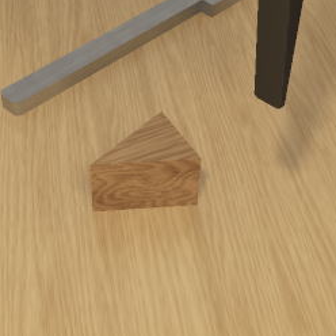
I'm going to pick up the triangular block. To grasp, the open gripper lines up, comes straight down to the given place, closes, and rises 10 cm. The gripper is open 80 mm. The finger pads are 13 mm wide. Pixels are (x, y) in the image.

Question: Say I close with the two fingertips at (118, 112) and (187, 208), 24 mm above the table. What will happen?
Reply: It's held firmly, and lifts cleanly.
